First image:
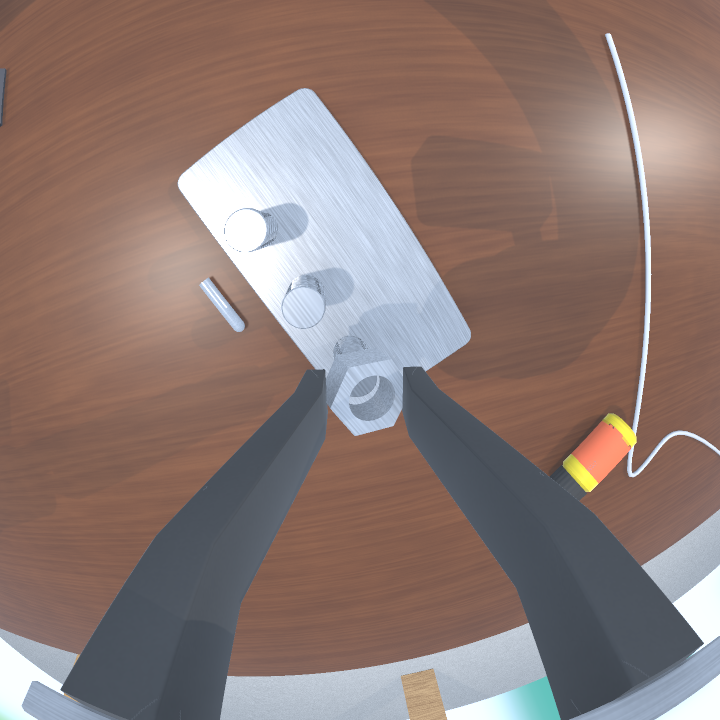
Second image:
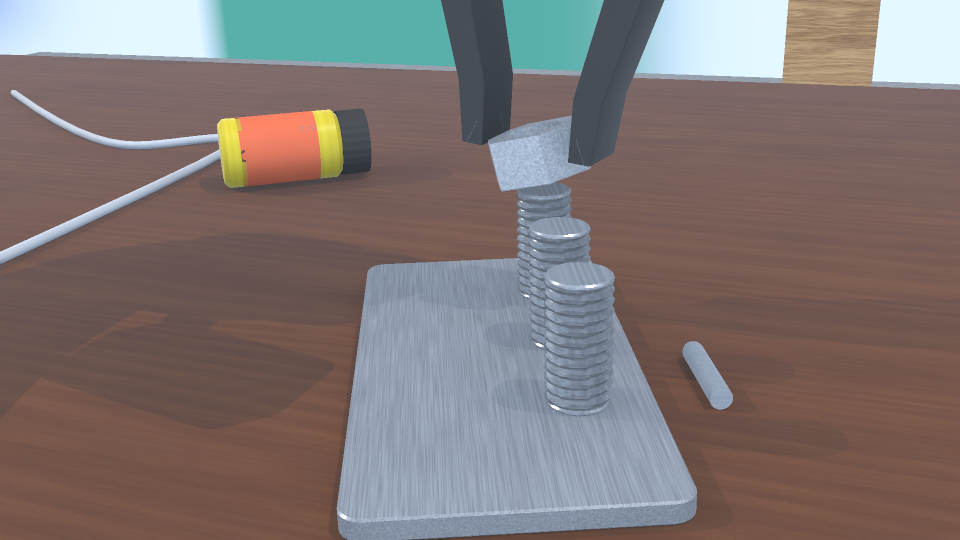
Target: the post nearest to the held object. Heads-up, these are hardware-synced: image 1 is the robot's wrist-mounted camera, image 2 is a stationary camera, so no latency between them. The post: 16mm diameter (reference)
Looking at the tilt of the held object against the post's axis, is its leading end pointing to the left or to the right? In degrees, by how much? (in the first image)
Left, 13.9 degrees
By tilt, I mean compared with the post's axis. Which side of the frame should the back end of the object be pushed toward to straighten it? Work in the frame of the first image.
Left
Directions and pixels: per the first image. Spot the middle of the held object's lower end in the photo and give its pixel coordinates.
(358, 383)
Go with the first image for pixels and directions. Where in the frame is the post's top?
(357, 379)
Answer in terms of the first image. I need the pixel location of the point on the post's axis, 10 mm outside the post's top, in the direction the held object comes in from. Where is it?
(360, 391)
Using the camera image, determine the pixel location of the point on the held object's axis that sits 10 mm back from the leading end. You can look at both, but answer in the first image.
(368, 394)
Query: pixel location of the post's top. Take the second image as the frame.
(543, 188)
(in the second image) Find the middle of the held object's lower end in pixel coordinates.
(543, 176)
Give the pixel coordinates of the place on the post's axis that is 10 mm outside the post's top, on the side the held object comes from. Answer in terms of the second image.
(543, 154)
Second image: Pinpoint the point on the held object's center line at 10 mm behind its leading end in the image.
(535, 141)
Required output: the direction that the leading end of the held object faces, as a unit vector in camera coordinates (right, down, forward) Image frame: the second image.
[0.25, 0.94, 0.24]
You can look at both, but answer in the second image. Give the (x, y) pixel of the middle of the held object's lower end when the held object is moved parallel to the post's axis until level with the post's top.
(543, 188)
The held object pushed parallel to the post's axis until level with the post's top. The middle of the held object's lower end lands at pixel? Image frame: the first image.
(357, 379)
